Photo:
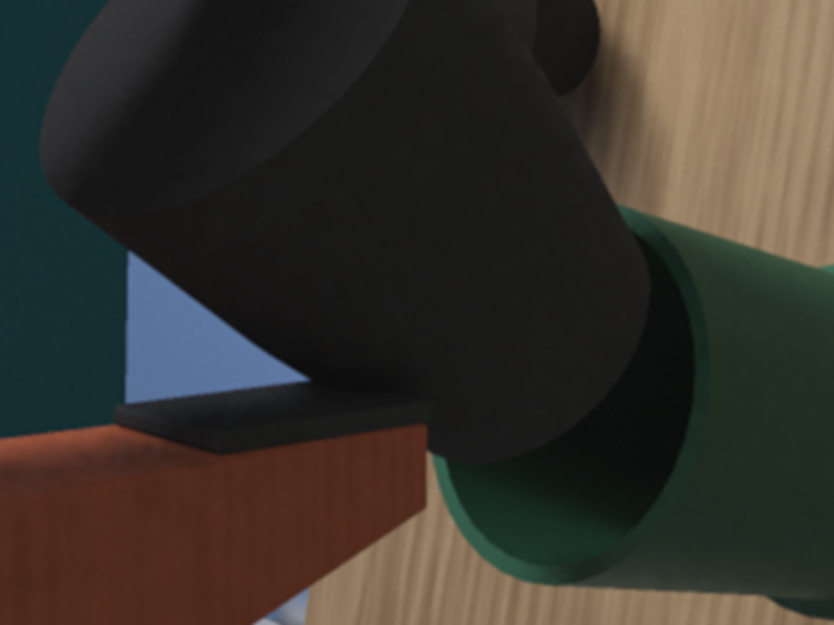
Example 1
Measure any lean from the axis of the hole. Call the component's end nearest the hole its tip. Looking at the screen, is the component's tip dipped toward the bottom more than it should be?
Yes

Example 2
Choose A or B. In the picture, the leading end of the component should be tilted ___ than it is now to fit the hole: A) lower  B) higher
B

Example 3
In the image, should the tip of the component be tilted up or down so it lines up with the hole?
up

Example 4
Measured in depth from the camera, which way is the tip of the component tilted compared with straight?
Away from the camera

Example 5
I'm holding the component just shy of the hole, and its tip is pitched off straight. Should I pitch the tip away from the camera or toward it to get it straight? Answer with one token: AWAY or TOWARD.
TOWARD

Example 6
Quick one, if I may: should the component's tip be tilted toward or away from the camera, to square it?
Toward

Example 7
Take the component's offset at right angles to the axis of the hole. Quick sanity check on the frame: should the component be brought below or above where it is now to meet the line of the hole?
Below
